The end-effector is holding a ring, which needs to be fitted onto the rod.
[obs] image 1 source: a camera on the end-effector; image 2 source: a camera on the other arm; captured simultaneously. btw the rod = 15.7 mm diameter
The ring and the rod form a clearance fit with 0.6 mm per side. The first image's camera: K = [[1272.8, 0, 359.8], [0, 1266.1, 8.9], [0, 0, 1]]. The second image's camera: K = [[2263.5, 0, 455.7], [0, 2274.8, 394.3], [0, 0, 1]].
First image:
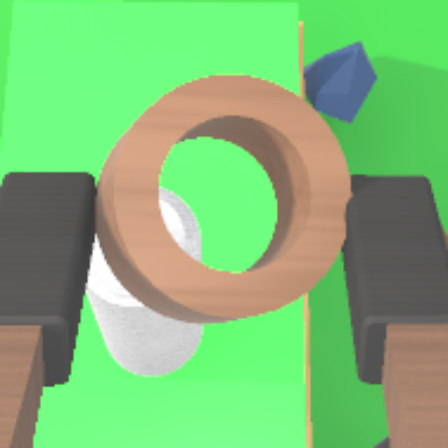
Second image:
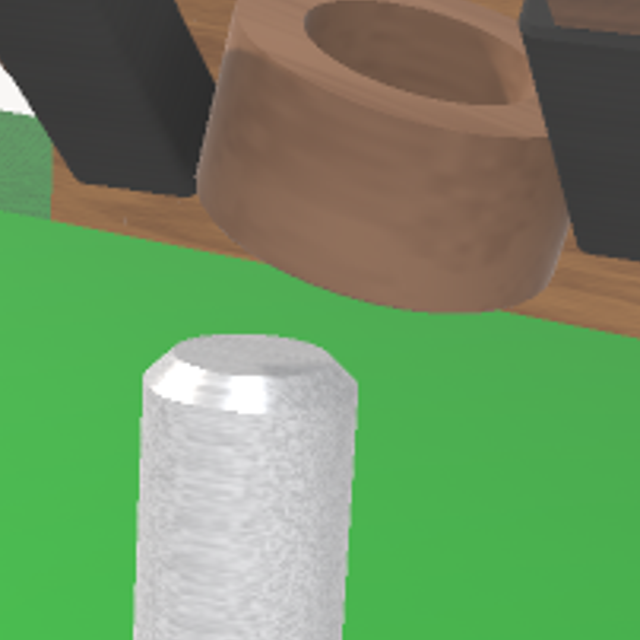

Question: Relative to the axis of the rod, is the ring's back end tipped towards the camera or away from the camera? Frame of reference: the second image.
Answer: Towards
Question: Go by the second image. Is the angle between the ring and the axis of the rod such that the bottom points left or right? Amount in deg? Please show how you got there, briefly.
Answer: Bottom at (376, 222)
10 mm back along its center line: (411, 94)
If it were straight, that would be at (385, 81)
The difference has a component of 25.8 px right
At about 14.43 px/mm, that's 25.8 / 14.43 = 1.8 mm
Its back end leans asin(1.8 / 10) = 10° that way, so its bottom points left
Final answer: Left, 10°
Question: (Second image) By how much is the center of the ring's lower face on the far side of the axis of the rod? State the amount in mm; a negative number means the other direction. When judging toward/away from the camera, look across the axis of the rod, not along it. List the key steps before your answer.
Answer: The second image: bottom at (376, 222), rod at (252, 354)
The first image: bottom at (207, 209), rod at (136, 239)
Let g be the gap along the axis, d the offset away from the second image's camera, and s the offset to the right in the second image
s ≈ 8.3 mm
In the second image it looks 9.8 mm out along the axis: 0.96 g + 0.27 d - 0.01 s = 9.8
In the first image it looks 1.7 mm out along the axis: 0.27 g + 0.96 d + 0.11 s = 1.7
Solving: g = 10.9 mm, d = -2.3 mm
Final answer: -2.3
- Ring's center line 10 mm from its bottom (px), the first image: (228, 196)
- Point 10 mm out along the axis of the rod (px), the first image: (132, 216)
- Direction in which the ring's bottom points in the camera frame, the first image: [-0.35, 0.28, 0.90]
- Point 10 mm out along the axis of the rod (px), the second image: (259, 219)
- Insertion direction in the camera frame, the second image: [-0.07, 0.96, 0.28]
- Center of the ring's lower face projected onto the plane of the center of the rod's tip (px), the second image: (366, 369)
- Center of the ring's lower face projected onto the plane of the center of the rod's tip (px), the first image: (207, 234)
